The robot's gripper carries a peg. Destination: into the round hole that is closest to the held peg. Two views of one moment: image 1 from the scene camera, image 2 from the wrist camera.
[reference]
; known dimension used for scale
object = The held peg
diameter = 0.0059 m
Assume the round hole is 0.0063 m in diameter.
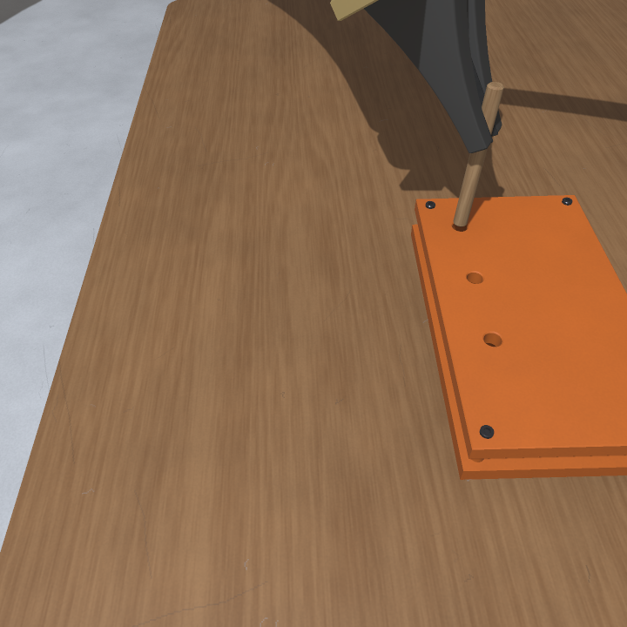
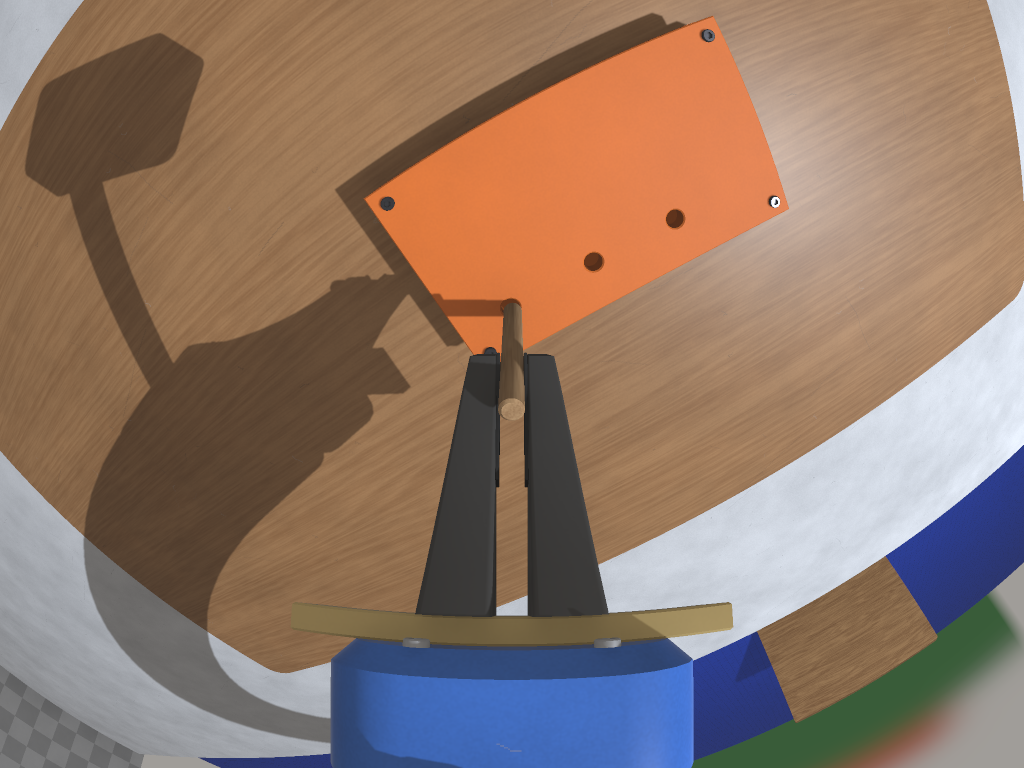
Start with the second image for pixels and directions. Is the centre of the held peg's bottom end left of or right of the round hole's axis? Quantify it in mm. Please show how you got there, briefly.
Tip at (512, 310), round hole at (510, 307)
Gap along the axis ≈ 1.6 mm
Pushed straight in, it lands at (512, 308)
Its miss has a component of 1.5 px right
Scale that way ≈ 3.06 px/mm
Offset = 1.5 / 3.06 = 0.5 mm
Answer: Right, 0.5 mm
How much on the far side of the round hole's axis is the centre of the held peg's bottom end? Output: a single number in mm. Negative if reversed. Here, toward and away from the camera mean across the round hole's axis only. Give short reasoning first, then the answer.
The second image: tip at (512, 310), round hole at (510, 307)
The first image: tip at (459, 223), round hole at (460, 226)
Let g be the gap along the axis, d the offset away from the second image's camera, and s the offset to the right in the second image
s ≈ 0.5 mm
In the second image it looks 0.9 mm out along the axis: 0.38 g + 0.93 d = 0.9
In the first image it looks 1.0 mm out along the axis: 0.78 g + 0.01 d - 0.63 s = 1.0
Solving: g = 1.7 mm, d = 0.3 mm
Answer: +0.3
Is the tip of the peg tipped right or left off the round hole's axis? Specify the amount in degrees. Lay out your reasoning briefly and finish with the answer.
Tip at (512, 310)
50 mm back along its center line: (511, 389)
If it were straight, that would be at (528, 390)
The difference has a component of 16.3 px left
At about 4.27 px/mm, that's 16.3 / 4.27 = 3.8 mm
Its tail end leans asin(3.8 / 50) = 4° that way, so its tip points right
Answer: Right, 4 degrees
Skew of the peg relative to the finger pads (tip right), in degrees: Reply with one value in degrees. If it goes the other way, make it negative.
0
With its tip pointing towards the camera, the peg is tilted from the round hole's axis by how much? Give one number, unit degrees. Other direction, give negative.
-1
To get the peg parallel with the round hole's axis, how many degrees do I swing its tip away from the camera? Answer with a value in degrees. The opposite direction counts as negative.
-1
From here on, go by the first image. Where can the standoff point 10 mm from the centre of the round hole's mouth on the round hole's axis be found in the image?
(464, 207)
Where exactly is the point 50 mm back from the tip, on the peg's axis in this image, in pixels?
(489, 110)
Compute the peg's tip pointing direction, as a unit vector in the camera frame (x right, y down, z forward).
[-0.03, 0.71, 0.71]
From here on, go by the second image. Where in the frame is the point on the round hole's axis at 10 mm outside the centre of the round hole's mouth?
(513, 319)
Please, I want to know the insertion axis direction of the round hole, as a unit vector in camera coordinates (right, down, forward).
[-0.07, -0.51, 0.86]
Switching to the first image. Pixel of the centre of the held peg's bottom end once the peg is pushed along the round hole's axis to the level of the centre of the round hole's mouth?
(459, 226)
